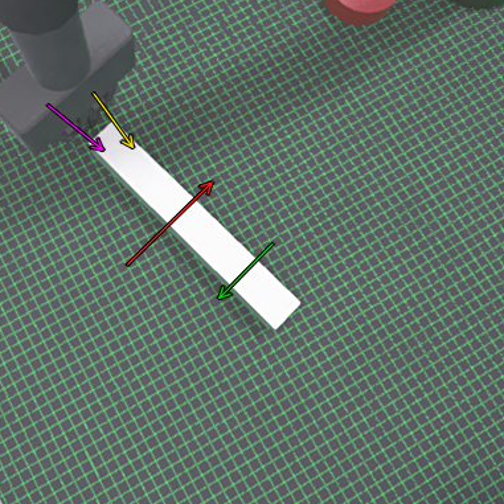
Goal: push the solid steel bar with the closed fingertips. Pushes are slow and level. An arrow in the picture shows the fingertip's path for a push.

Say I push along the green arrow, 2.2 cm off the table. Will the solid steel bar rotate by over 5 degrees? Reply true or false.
true
